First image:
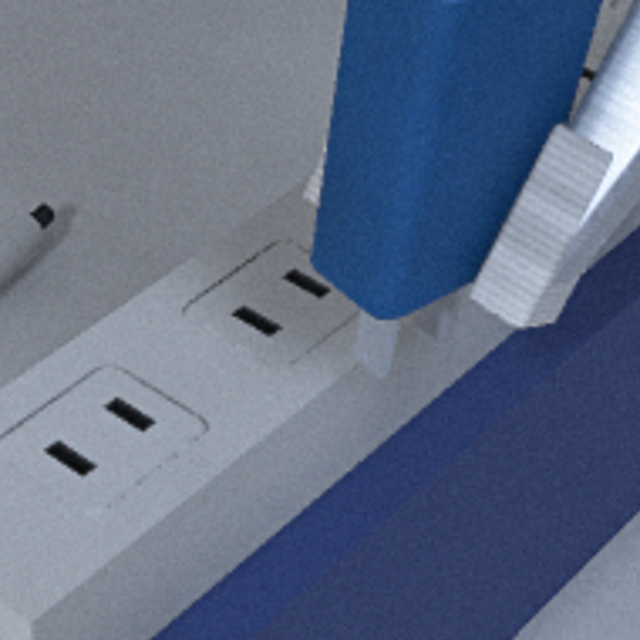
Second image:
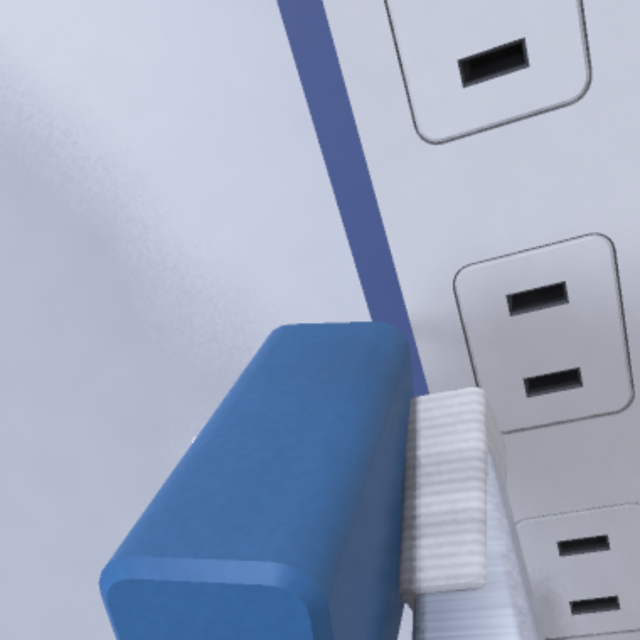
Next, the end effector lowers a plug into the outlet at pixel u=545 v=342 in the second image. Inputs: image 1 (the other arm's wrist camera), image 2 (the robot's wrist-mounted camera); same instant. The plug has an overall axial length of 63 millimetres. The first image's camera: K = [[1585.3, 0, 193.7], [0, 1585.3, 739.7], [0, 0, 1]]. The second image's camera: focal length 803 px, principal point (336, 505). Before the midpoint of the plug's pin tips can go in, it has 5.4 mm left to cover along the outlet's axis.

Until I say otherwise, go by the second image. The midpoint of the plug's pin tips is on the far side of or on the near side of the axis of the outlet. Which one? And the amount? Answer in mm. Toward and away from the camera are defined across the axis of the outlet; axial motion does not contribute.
far side, 6.0 mm
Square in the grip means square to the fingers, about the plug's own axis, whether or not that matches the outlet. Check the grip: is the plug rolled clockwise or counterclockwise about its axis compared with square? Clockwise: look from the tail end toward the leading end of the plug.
clockwise
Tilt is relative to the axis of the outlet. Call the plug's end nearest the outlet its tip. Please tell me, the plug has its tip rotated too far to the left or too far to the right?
Too far to the right.
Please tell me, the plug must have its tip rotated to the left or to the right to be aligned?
To the left.
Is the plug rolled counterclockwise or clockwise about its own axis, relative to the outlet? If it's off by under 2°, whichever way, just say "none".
clockwise
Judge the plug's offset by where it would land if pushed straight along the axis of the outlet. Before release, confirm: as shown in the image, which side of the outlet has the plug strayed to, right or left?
Left
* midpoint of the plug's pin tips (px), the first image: (401, 351)
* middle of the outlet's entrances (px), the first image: (282, 301)
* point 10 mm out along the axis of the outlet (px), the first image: (287, 248)
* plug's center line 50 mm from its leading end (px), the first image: (469, 35)
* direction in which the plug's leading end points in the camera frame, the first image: [-0.06, 0.58, 0.81]
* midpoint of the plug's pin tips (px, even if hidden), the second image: (370, 379)
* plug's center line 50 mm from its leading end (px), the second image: (279, 611)
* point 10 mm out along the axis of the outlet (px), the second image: (548, 371)
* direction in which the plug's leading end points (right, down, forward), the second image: [0.20, -0.55, 0.81]
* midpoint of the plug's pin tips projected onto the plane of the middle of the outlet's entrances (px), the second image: (375, 364)
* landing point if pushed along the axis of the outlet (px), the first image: (396, 379)
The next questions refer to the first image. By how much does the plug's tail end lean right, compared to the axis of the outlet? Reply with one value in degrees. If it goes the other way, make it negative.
1
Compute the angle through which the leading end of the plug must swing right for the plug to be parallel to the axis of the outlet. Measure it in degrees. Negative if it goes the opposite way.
1
